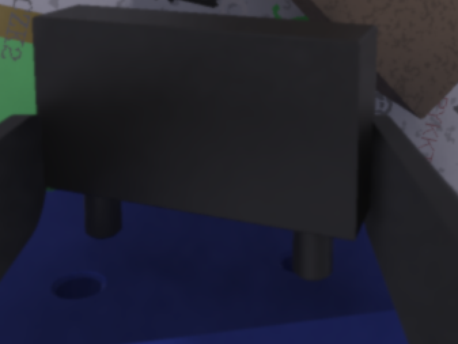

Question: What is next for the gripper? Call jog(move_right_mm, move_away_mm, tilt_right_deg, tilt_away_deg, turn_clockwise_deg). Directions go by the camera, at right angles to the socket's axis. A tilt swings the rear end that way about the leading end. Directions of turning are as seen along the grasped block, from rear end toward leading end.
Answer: jog(-1.5, 2.6, 0, 3, -32)
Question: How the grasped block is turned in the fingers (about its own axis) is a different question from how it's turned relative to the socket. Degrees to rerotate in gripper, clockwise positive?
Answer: -21°
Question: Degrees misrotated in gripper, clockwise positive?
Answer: +21°
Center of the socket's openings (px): (194, 272)
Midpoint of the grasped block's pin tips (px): (202, 250)
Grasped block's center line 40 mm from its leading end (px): (200, 21)
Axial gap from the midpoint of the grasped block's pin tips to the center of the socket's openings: 5.2 mm
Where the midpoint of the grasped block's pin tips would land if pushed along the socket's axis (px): (202, 279)
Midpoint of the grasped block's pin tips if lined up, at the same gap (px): (194, 244)
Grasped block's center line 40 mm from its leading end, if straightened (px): (201, 20)
